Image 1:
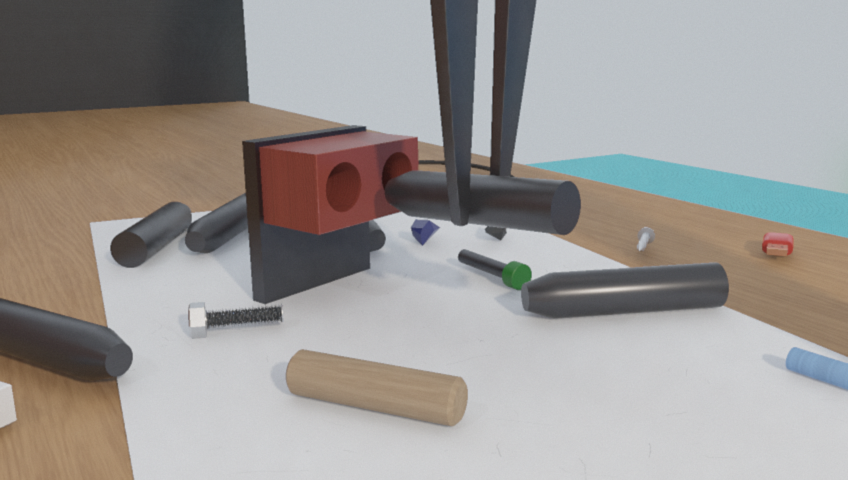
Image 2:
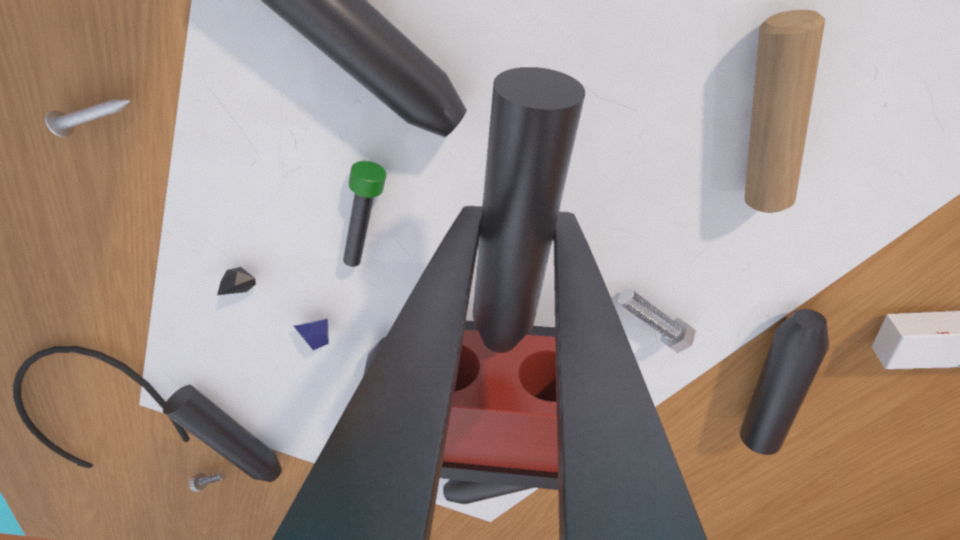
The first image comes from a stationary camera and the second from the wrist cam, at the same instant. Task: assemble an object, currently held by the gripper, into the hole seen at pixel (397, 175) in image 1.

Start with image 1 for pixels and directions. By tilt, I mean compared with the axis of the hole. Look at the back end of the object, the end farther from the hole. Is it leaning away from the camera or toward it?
Toward it
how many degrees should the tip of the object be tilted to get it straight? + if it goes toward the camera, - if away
+4°
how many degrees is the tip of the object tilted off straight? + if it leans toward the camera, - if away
-4°
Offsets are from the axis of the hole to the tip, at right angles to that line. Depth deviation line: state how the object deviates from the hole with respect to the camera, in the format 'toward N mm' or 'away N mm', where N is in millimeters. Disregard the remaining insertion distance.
toward 19.0 mm
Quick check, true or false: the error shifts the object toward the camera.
True
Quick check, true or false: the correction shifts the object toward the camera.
False
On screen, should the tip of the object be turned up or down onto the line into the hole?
up
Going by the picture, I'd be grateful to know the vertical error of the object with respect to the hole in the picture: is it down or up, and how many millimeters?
Down, 8.9 mm
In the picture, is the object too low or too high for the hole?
It's too low in the picture.
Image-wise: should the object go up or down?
Up
